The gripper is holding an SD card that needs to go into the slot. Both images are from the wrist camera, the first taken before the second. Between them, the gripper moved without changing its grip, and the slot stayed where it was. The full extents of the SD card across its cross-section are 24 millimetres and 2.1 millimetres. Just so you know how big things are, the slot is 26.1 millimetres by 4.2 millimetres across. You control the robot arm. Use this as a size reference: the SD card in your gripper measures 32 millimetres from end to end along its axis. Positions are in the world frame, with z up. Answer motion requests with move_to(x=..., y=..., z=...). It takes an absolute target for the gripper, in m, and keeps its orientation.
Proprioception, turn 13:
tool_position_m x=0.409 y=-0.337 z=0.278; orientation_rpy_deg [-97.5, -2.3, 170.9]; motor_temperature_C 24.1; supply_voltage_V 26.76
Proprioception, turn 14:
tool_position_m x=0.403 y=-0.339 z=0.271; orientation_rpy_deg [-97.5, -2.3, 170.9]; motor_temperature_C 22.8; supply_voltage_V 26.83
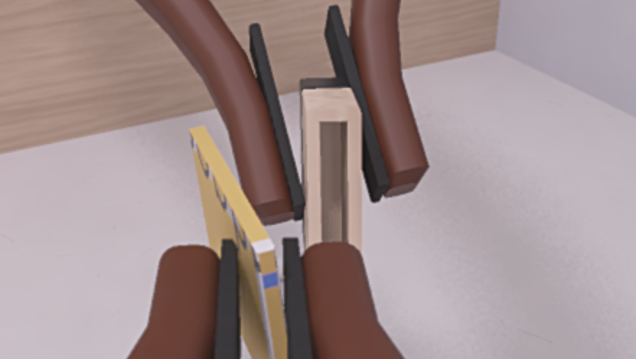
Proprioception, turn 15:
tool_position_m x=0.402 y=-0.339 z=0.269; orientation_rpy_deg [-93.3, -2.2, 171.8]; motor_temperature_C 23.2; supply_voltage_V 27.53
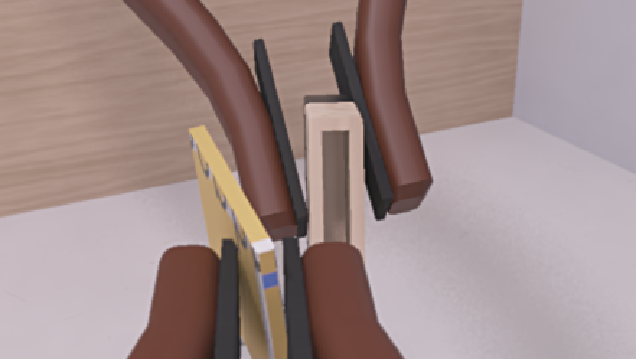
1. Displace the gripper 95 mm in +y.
move_to(x=0.402, y=-0.244, z=0.269)

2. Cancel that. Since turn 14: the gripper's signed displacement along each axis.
x=-0.001 y=0.000 z=-0.002
